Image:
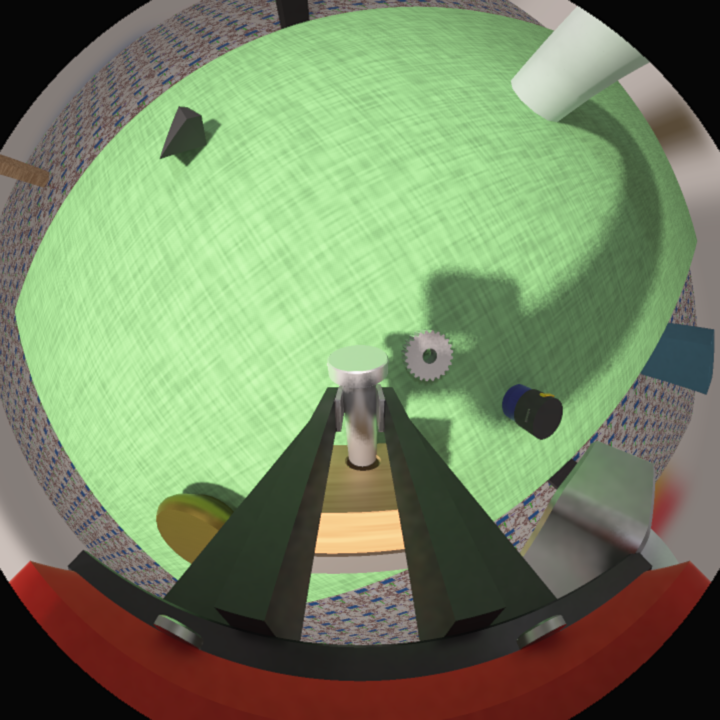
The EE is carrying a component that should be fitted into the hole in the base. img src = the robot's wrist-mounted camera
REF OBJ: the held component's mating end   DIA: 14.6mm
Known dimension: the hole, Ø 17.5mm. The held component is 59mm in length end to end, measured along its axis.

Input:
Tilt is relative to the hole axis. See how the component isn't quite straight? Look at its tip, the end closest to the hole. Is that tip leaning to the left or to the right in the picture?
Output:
Right
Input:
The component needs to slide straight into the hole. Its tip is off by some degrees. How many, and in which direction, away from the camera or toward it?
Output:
17.3 degrees, away from the camera.
